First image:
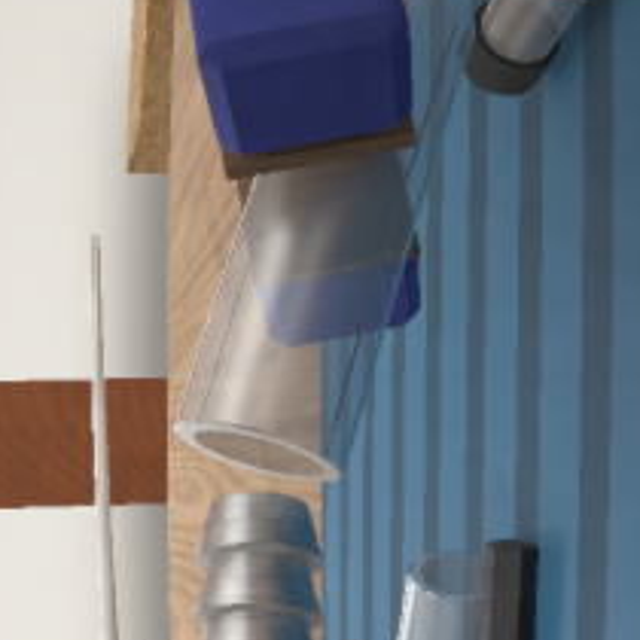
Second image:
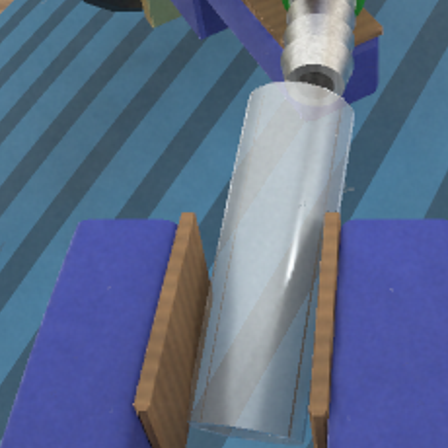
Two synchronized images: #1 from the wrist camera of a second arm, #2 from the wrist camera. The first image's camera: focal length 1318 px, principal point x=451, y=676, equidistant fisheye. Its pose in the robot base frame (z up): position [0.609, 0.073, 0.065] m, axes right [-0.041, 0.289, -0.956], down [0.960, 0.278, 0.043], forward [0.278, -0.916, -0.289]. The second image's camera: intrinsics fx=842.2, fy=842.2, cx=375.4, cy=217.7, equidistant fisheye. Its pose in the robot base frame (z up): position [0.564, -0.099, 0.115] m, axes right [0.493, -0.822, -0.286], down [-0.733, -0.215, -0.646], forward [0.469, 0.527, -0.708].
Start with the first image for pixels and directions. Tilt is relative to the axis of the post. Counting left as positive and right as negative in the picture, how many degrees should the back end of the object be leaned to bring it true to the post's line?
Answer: 14.2°
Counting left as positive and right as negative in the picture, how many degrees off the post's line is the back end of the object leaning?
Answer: -14.2°
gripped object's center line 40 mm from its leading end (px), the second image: x=247, y=411
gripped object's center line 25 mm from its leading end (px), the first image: x=343, y=178
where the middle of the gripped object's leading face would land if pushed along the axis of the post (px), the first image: x=256, y=503
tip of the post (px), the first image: x=259, y=509
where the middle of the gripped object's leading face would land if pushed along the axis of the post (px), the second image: x=303, y=85
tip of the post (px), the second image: x=315, y=85
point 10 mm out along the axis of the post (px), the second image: x=310, y=140
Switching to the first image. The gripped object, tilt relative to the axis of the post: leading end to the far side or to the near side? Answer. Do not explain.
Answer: far side
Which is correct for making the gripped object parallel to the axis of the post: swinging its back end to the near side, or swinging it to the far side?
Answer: far side
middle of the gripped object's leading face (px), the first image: x=258, y=454
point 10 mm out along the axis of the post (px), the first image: x=263, y=395
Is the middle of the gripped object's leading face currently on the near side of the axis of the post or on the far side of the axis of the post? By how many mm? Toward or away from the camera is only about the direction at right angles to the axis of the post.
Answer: near side, 1 mm
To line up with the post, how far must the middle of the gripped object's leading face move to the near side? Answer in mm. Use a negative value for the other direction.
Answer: -1
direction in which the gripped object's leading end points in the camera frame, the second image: [0.13, -0.92, 0.36]
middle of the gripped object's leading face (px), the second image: x=301, y=107
